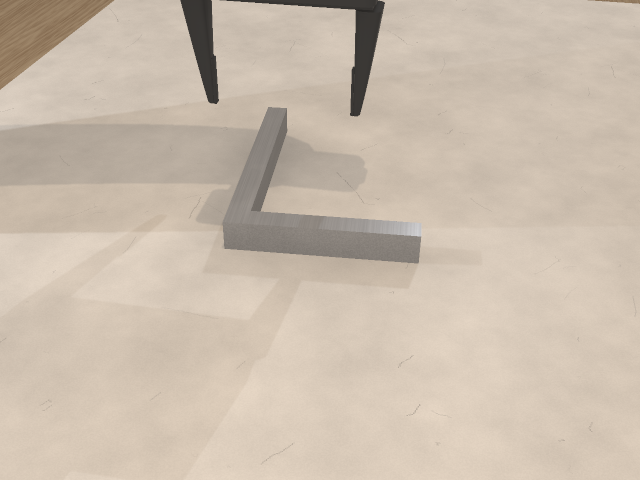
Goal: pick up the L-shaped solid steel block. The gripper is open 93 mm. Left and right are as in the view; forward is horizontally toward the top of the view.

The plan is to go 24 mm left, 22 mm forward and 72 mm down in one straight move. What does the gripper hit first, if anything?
The table
